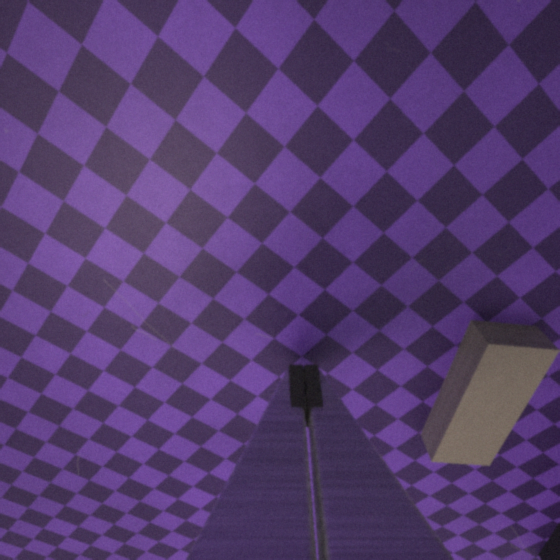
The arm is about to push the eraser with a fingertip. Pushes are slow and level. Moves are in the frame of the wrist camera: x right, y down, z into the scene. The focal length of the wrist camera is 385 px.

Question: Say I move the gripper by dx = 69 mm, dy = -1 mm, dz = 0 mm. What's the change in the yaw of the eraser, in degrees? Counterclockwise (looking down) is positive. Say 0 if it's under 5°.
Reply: -38

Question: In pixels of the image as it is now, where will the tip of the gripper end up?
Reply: (507, 371)

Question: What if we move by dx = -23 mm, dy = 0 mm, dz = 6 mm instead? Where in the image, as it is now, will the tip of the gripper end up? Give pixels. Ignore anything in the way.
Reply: (236, 369)

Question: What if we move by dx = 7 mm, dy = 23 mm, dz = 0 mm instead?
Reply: (322, 441)
